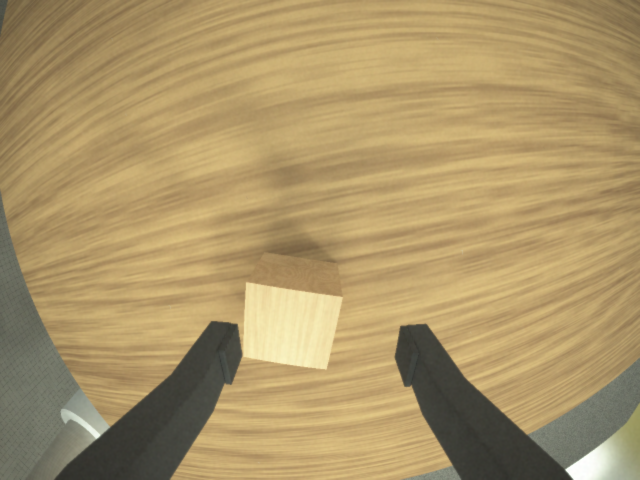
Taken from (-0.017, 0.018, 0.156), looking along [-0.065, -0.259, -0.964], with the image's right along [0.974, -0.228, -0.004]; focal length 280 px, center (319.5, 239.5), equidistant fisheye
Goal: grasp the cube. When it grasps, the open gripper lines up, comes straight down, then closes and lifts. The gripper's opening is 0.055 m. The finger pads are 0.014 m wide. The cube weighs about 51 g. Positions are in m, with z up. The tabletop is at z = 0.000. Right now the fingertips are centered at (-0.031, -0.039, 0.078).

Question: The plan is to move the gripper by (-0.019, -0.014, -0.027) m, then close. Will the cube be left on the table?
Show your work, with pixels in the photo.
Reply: Open fingertips: (228, 335) and (345, 339)
Their height above the table: 0.050 m
Way in: clear.
Between the pads: nothing. They close 0.006 m short of it.
Answer: Yes.
